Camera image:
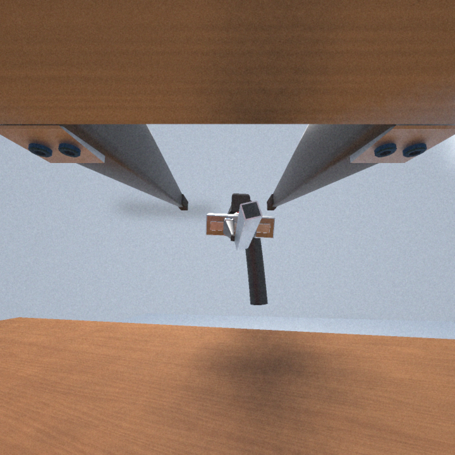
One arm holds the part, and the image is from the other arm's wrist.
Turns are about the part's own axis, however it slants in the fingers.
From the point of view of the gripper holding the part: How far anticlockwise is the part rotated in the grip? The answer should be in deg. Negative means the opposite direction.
-17
